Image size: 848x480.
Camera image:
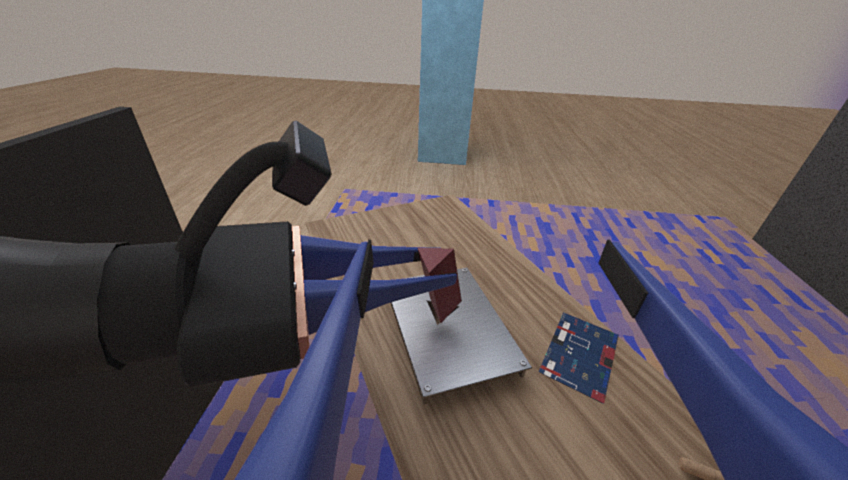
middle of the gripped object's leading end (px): (444, 307)
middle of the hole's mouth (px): (441, 310)
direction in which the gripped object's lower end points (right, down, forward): [0.16, 0.73, 0.67]
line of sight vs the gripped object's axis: 37°
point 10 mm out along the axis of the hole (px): (441, 302)
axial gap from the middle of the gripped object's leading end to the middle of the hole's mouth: 18.3 mm
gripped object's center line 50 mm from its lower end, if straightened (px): (448, 264)
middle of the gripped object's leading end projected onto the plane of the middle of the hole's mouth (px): (442, 321)

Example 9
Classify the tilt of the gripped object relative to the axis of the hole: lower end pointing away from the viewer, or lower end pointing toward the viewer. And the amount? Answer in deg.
away, 9°

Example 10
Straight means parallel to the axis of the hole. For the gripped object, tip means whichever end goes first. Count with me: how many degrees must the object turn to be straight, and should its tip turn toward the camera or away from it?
9 degrees, toward the camera.

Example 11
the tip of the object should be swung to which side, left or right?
left

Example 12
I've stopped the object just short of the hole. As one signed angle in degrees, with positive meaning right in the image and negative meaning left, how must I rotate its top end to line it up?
11°

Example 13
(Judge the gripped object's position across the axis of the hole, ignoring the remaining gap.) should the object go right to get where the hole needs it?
no

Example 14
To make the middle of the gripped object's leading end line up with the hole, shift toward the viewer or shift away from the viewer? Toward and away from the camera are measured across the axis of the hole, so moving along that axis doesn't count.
away

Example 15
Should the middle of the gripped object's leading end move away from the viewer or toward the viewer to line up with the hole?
away
